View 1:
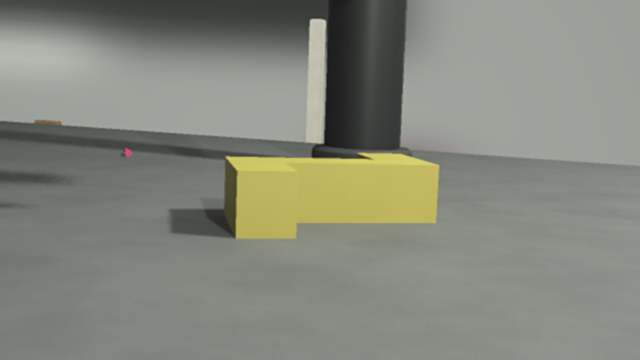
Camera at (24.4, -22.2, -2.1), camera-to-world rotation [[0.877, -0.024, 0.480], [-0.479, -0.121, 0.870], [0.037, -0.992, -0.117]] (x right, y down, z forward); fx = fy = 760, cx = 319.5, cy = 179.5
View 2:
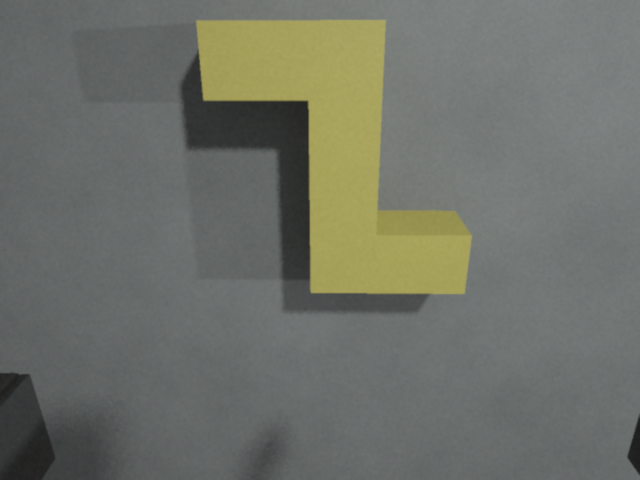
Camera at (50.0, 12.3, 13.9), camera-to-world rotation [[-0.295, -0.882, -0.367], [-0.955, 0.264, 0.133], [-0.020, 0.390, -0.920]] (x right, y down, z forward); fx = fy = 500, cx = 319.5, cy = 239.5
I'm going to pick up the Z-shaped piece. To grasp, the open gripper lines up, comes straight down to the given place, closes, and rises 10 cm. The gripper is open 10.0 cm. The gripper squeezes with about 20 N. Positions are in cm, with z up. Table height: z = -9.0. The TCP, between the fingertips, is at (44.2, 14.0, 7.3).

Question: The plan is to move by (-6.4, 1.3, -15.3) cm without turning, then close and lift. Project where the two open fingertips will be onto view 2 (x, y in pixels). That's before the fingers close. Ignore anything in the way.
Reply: (246, 301) and (446, 299)

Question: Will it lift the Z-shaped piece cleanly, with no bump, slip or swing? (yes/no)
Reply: no
